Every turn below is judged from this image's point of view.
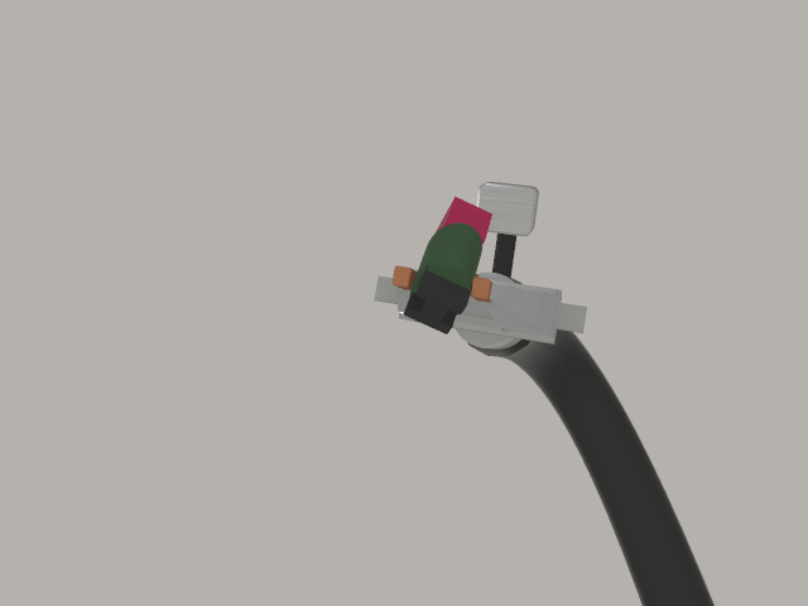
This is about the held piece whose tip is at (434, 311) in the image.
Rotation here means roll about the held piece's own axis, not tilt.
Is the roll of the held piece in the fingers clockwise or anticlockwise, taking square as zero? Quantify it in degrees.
24° clockwise
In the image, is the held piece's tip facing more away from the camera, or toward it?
toward
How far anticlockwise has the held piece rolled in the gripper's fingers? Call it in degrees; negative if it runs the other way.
-24
